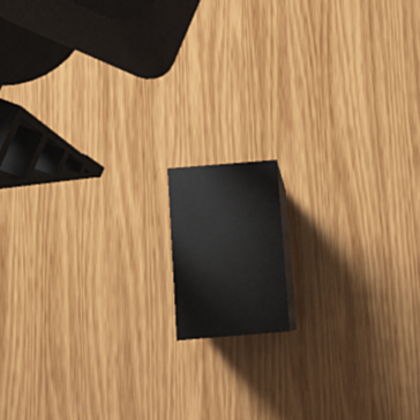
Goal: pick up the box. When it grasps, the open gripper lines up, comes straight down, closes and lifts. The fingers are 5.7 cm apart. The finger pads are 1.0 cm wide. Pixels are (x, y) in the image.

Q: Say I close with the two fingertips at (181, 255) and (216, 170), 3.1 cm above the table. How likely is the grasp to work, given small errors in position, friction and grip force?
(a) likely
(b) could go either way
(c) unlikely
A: c
